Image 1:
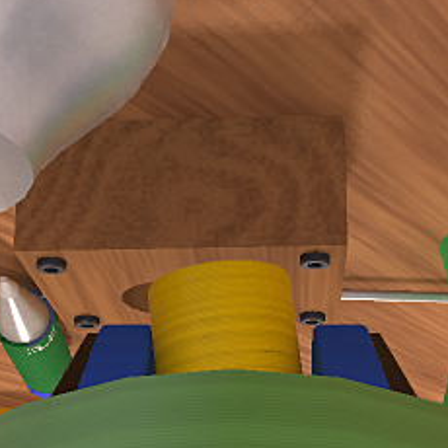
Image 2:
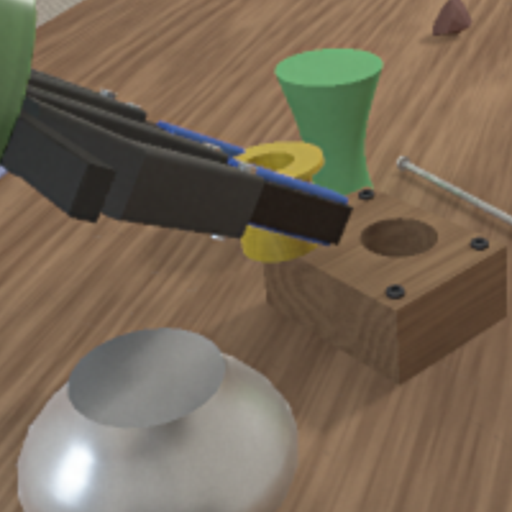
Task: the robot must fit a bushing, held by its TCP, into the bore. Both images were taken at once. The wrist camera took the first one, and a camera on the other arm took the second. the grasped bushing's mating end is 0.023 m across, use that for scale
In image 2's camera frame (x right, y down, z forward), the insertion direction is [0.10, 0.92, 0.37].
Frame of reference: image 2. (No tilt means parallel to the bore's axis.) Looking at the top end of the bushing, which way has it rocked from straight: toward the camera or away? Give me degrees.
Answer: Away from the camera, 4°
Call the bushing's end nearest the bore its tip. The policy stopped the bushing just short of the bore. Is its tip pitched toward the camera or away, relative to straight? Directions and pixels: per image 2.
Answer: Its tip is pitched toward the camera.
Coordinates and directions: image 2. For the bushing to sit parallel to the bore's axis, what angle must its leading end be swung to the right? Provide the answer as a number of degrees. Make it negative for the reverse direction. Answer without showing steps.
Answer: -5
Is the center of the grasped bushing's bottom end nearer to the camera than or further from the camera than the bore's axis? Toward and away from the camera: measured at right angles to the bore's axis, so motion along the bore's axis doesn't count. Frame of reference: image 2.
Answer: nearer
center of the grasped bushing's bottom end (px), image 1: (218, 287)
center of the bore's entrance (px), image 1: (181, 299)
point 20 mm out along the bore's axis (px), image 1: (179, 399)
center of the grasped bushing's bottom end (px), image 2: (282, 242)
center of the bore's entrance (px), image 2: (398, 237)
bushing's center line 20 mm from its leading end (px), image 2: (270, 178)
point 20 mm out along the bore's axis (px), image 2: (396, 177)
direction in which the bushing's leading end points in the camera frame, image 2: [0.19, 0.94, 0.29]
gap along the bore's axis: 9.7 mm
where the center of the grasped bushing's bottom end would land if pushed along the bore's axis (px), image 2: (285, 272)
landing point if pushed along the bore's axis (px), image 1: (219, 230)
